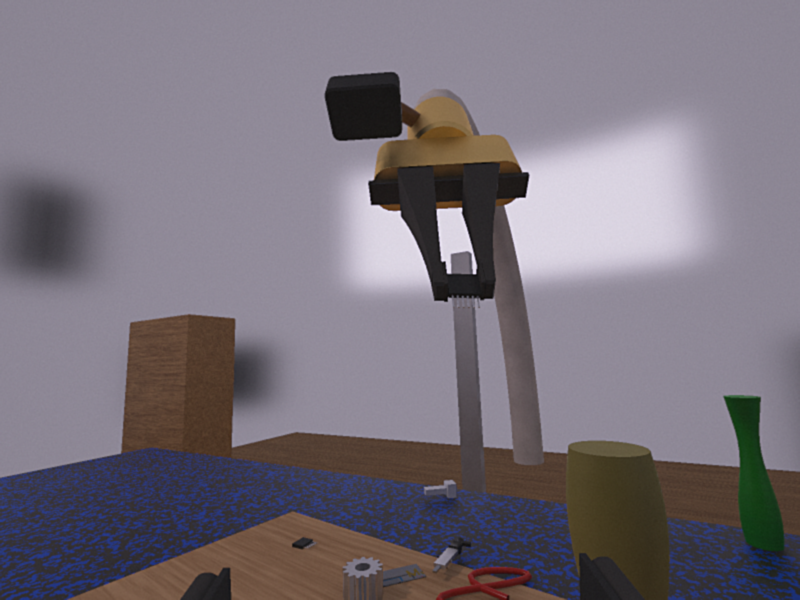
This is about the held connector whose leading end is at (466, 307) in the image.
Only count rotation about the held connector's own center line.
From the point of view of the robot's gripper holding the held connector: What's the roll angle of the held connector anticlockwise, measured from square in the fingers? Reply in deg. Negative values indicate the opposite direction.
+5
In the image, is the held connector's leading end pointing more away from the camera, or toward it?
Toward
